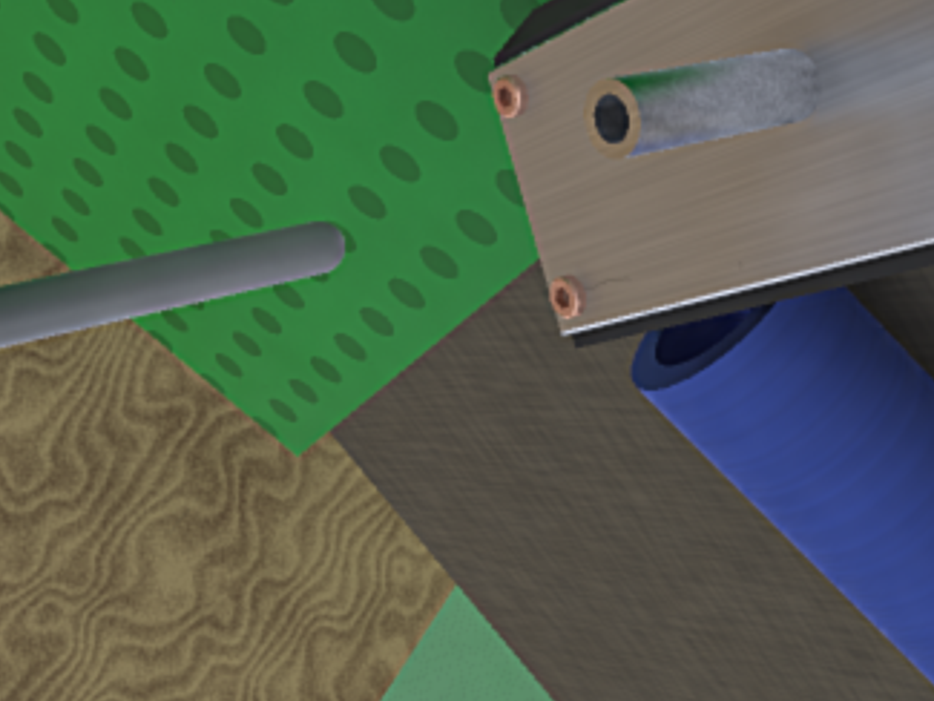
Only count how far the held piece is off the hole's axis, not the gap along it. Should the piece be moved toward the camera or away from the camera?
toward the camera

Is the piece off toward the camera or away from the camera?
away from the camera

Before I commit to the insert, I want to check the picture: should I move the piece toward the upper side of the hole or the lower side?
Move it toward the upper side in the picture.

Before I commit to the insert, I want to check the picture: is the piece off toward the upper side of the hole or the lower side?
It's off toward the lower side in the picture.
